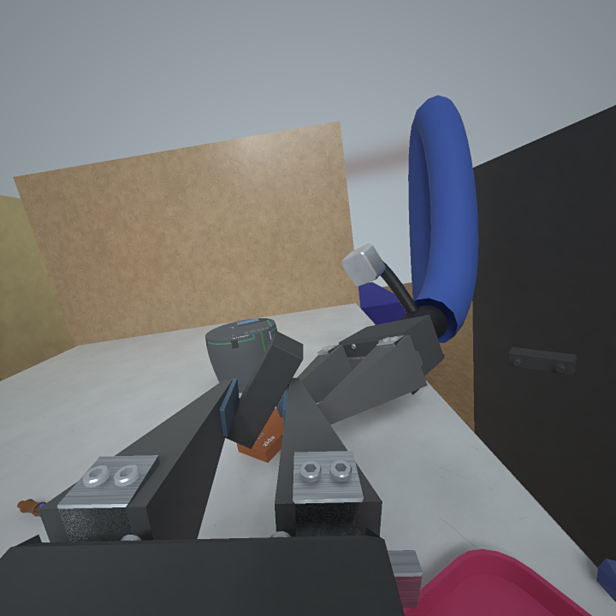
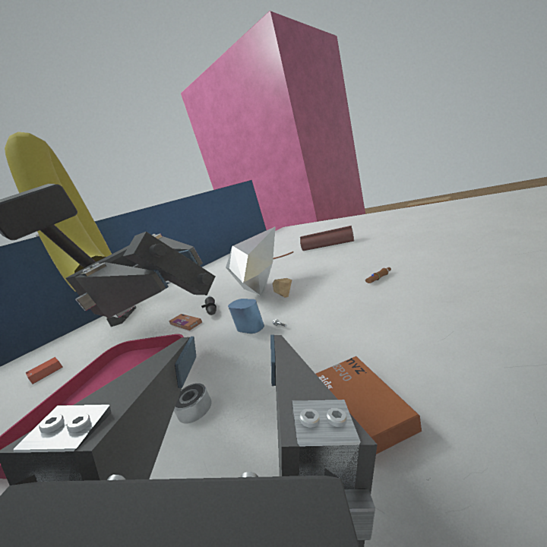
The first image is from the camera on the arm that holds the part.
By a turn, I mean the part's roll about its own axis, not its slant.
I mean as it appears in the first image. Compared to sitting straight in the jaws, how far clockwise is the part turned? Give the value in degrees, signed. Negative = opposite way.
+29

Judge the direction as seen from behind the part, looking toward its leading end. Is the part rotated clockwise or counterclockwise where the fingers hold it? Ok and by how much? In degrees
Clockwise, 29°

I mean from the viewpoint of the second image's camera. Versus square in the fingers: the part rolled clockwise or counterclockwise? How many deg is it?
Counterclockwise, 29°

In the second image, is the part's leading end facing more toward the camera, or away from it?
Toward
